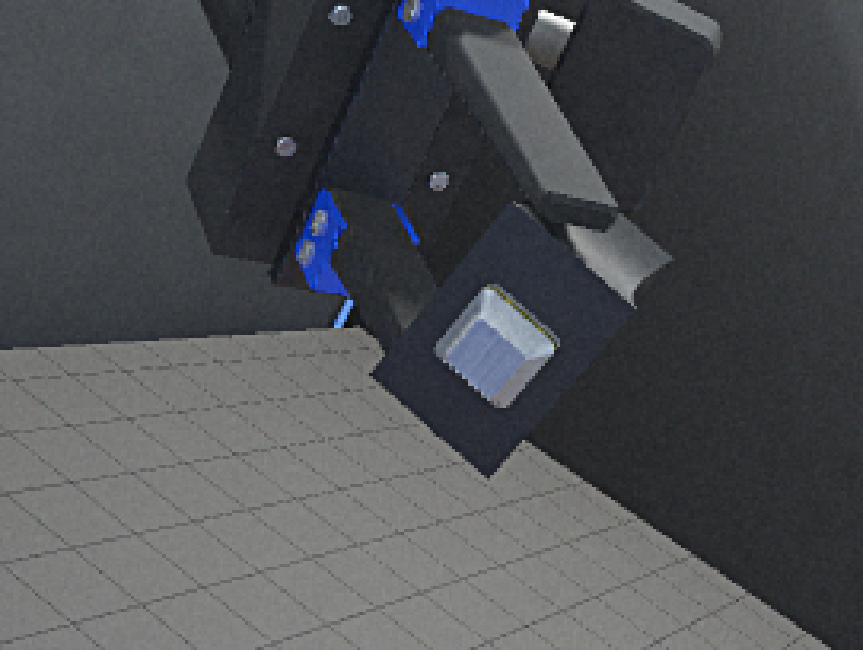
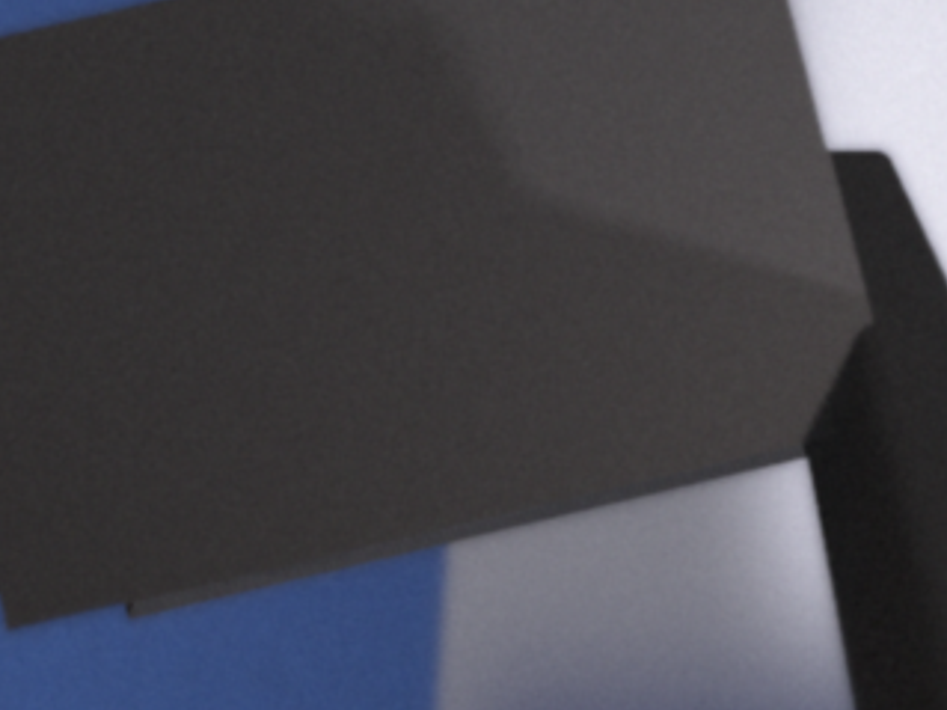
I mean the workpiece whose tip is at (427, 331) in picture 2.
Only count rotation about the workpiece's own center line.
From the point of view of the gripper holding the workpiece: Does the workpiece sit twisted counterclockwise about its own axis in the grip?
Yes

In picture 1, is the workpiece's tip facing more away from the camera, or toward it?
Toward

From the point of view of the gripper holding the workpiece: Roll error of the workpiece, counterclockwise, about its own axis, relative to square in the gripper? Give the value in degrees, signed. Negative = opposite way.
13

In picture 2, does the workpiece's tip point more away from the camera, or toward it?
Away
